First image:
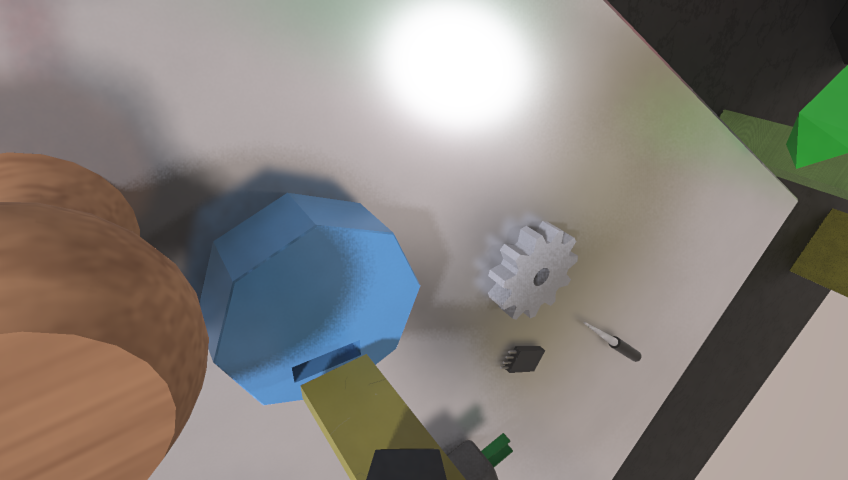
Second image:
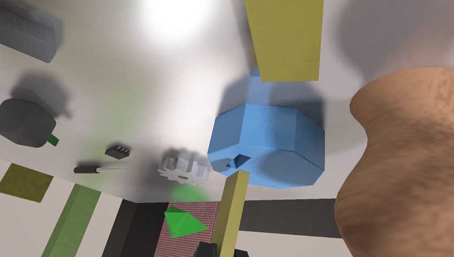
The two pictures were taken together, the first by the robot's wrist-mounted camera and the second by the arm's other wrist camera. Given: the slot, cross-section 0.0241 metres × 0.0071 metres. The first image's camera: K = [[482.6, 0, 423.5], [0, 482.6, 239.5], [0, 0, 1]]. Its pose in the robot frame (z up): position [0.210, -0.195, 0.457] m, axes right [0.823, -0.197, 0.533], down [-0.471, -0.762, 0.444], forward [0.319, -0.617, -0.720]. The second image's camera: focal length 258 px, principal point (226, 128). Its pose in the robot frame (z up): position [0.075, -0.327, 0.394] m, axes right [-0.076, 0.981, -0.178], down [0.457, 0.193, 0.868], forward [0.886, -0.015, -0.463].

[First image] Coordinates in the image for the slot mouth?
(327, 361)

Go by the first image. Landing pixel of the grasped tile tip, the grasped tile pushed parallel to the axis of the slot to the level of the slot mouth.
(325, 359)

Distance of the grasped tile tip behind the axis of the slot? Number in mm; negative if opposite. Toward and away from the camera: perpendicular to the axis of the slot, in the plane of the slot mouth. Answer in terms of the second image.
-0.4

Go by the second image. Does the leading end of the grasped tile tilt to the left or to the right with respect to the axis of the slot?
Right

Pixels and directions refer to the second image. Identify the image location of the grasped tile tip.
(237, 175)

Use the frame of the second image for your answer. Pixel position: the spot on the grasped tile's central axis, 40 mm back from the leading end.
(220, 252)

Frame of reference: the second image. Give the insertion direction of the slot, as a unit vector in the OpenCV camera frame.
[0.18, -0.87, 0.46]

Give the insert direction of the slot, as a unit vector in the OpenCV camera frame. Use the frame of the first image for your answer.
[-0.53, -0.44, 0.72]

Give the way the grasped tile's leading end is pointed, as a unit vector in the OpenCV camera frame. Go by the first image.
[-0.57, -0.47, 0.67]

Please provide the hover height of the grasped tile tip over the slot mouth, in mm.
8.0 mm

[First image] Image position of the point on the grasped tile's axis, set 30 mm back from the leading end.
(383, 445)

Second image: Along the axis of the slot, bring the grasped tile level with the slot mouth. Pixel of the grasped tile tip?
(239, 162)

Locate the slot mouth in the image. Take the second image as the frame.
(237, 162)

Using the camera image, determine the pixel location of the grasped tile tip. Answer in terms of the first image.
(335, 375)

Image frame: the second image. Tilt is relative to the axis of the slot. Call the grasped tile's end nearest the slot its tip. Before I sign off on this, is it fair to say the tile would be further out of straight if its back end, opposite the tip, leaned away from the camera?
Yes

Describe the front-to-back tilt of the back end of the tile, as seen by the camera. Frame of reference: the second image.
Leaning away from the camera

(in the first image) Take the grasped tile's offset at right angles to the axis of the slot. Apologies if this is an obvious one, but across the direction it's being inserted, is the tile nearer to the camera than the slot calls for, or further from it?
nearer

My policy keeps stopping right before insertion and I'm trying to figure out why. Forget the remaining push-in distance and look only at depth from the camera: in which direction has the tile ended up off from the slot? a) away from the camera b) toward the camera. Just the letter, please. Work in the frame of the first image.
b
